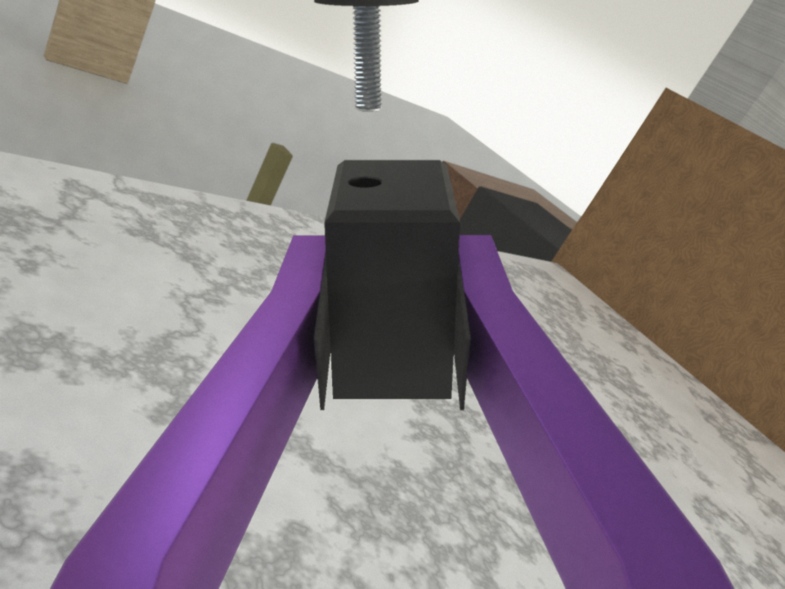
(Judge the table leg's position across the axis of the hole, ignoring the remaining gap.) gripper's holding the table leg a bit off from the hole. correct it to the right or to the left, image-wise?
to the left

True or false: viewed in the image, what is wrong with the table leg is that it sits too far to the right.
True

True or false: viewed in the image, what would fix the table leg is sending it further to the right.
False
